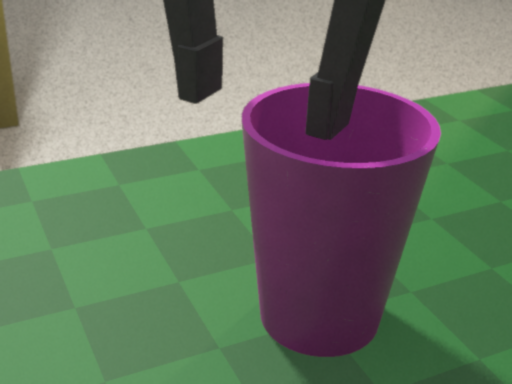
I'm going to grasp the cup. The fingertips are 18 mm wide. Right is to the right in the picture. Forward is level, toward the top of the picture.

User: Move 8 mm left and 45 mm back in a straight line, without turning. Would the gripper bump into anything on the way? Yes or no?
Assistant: Yes
